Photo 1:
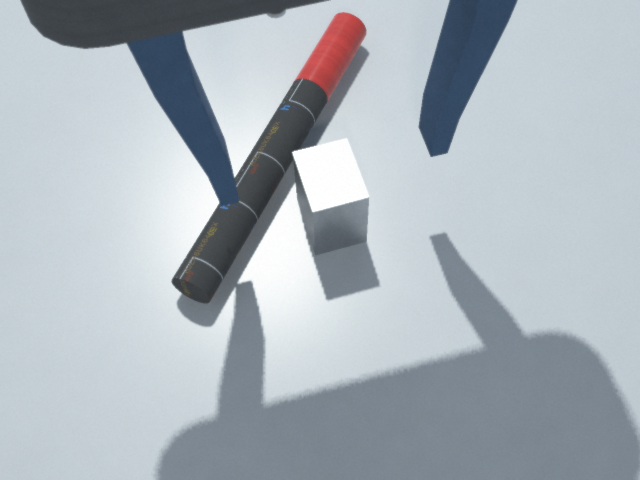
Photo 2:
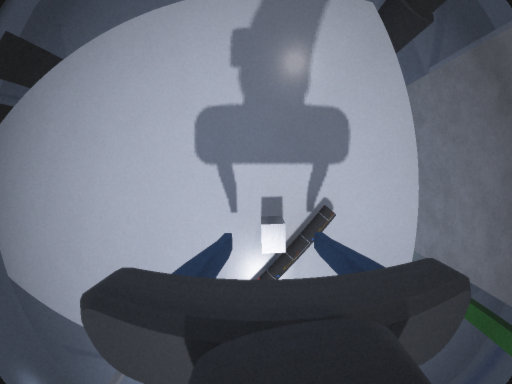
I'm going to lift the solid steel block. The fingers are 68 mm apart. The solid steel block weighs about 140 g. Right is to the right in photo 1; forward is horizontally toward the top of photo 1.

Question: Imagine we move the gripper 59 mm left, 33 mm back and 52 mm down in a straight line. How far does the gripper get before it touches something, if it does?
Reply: About 31 mm
